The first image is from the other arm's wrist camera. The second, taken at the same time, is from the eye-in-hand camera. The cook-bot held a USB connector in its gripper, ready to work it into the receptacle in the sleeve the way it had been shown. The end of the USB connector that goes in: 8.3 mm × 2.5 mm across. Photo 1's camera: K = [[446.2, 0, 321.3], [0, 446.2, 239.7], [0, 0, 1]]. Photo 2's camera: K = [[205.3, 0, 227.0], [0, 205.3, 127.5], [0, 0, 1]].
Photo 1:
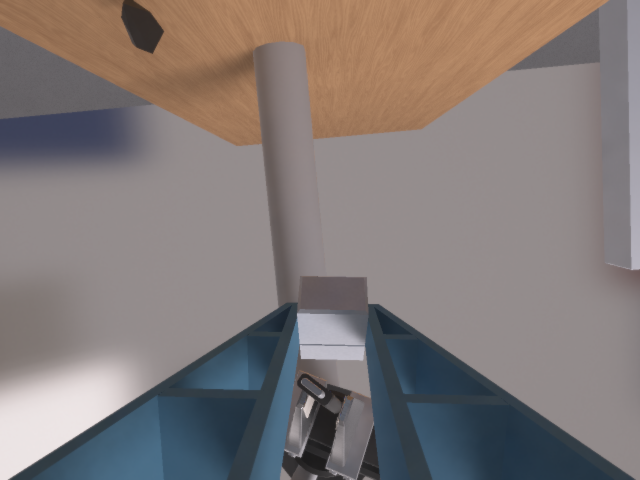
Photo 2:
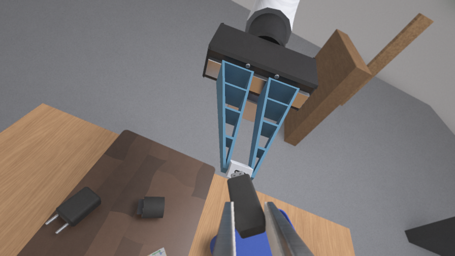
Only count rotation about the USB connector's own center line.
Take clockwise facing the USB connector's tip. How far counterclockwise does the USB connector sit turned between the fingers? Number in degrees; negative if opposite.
-15
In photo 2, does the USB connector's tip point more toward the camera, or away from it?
away
